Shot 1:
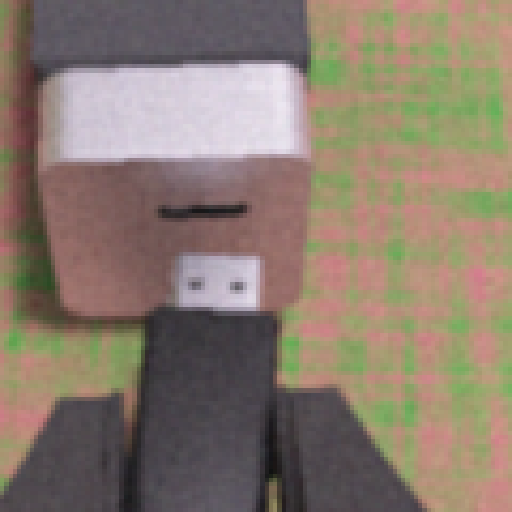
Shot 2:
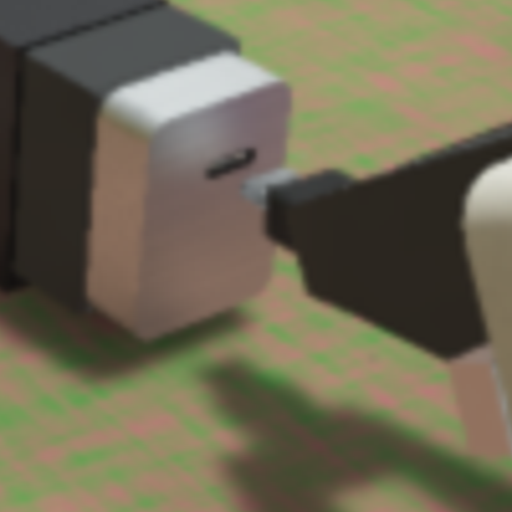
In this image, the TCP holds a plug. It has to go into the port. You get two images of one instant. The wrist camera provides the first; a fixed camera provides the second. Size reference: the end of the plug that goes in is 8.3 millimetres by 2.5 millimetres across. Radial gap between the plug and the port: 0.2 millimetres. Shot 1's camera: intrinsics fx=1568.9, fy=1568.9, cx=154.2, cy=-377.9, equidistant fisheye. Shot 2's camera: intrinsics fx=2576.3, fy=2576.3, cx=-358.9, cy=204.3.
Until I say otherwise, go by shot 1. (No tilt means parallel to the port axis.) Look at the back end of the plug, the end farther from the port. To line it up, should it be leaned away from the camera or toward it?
Away
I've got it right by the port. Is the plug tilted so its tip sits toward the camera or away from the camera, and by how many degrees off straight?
Tip away from the camera, 5°
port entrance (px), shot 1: x=203, y=210
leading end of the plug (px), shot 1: x=219, y=261
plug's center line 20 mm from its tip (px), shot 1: x=202, y=458
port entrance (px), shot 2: x=231, y=163
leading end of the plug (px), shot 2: x=264, y=181
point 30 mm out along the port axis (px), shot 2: x=405, y=263
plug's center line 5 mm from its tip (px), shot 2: x=289, y=196
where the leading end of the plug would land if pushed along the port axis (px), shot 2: x=237, y=166
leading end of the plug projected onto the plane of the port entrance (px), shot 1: x=217, y=214
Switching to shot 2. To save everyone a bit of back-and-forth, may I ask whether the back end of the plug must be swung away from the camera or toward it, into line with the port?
Away
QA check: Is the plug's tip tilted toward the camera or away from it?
The tip is tilted 8° away from the camera.
